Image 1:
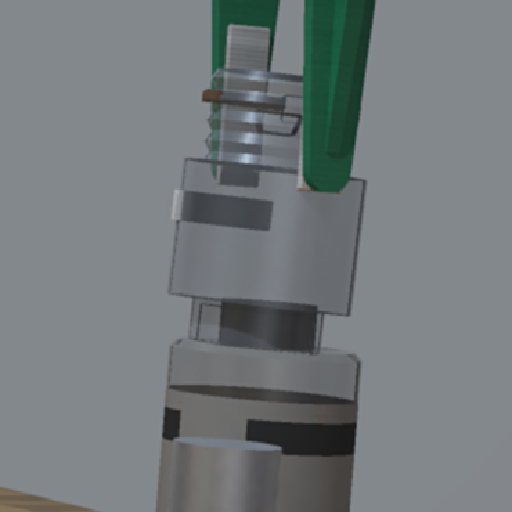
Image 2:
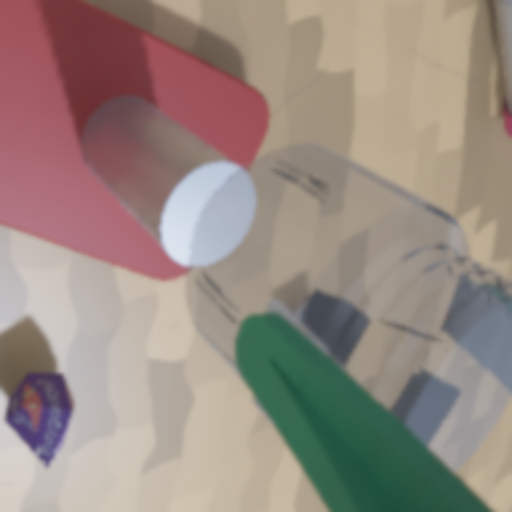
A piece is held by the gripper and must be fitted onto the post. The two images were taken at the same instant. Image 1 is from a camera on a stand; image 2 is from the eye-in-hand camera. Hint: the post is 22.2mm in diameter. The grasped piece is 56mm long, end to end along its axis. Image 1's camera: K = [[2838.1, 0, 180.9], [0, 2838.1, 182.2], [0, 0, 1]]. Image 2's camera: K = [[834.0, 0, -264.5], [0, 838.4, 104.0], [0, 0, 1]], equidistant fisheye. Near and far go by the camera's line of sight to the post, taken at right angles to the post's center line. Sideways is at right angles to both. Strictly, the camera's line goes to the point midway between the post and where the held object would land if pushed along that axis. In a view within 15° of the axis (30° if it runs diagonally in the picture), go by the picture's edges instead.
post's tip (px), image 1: x=227, y=443
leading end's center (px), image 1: x=253, y=346
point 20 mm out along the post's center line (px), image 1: x=235, y=345
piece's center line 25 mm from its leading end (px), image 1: x=268, y=225
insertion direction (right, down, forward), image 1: [-0.08, 1.00, -0.01]
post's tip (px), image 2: x=210, y=215
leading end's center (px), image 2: x=255, y=234
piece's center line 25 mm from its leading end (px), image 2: x=336, y=298
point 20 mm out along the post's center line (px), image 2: x=261, y=261
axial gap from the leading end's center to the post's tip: 20 mm
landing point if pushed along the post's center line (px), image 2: x=203, y=190
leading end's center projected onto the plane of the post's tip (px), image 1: x=245, y=443
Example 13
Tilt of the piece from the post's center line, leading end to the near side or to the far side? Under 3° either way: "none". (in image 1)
none
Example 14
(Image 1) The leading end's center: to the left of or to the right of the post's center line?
right
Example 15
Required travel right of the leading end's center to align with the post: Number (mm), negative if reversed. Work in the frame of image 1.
-4
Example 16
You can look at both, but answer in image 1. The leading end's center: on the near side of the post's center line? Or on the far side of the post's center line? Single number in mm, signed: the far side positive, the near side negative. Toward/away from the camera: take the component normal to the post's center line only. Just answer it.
5
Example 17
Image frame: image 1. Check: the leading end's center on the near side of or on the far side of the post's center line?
far side
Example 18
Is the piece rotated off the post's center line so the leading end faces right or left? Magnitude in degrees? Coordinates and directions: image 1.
left, 2.3°
